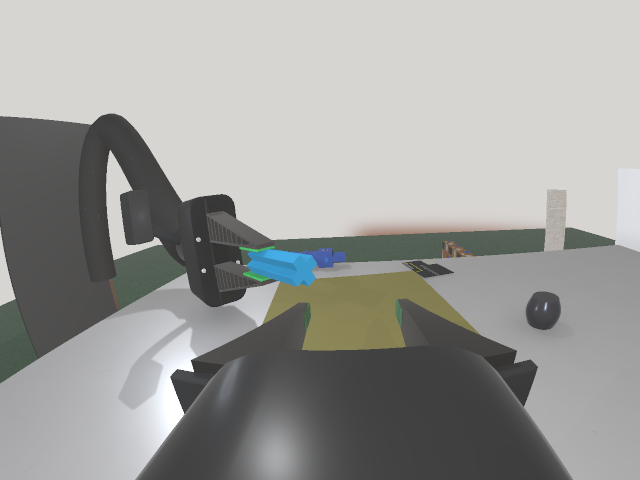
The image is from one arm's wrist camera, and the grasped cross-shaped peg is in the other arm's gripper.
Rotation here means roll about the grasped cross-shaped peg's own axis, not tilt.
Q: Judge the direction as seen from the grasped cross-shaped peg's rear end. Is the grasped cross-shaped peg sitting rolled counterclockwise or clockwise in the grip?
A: Clockwise
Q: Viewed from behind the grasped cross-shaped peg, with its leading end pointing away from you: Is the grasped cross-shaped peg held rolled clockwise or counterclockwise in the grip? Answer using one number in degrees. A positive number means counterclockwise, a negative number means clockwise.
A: -30
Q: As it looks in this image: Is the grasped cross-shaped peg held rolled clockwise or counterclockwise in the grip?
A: Counterclockwise
